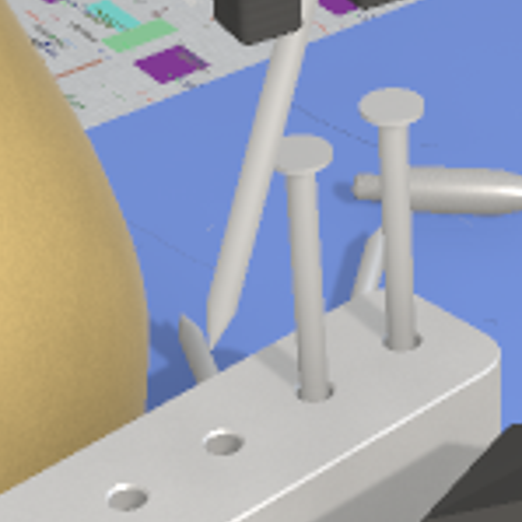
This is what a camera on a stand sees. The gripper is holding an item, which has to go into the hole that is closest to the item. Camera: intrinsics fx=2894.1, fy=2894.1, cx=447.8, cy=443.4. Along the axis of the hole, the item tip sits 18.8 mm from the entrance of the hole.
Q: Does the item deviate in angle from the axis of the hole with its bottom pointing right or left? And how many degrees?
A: Left, 18°
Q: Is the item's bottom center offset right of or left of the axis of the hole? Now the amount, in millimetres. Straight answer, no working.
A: Left, 0.7 mm
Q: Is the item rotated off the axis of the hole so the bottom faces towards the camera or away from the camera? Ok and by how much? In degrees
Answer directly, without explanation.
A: Towards, 9°
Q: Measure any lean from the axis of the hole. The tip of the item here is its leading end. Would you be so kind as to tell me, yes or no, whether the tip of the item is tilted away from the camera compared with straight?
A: No
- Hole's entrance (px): (223,442)
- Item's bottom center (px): (210,348)
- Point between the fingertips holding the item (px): (316,6)
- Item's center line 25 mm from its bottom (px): (248,205)
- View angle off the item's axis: 66°
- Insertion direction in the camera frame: [0.02, 0.80, 0.60]
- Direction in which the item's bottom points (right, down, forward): [-0.27, 0.87, 0.42]
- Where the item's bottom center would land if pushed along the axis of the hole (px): (219,443)
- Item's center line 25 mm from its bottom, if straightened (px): (198,214)
